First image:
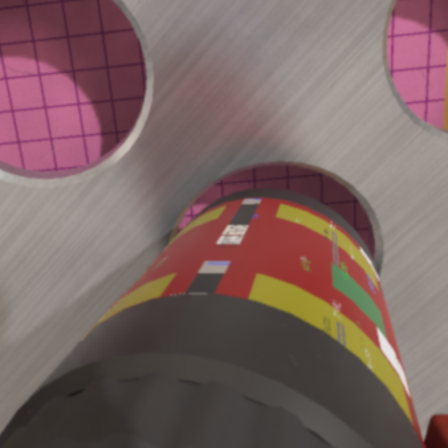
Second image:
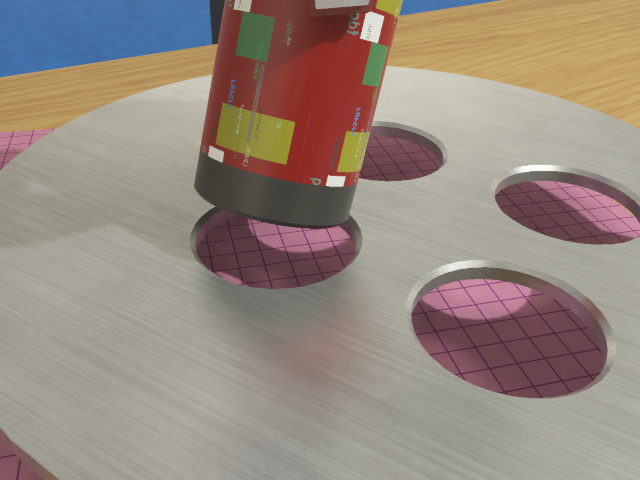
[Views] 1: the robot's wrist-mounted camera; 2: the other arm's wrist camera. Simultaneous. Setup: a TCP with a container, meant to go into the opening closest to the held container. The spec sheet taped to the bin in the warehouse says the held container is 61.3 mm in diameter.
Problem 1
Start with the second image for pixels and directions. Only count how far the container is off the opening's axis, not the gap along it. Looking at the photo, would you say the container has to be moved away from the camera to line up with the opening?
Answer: No
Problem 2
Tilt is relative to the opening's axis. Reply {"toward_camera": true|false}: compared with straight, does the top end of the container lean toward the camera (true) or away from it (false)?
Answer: {"toward_camera": false}
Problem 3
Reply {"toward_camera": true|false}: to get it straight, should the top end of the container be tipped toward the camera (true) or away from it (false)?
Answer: {"toward_camera": true}
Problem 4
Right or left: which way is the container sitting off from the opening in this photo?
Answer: left
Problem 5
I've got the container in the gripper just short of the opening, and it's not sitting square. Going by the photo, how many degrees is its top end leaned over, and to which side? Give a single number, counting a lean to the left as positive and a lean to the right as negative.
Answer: -12.3°
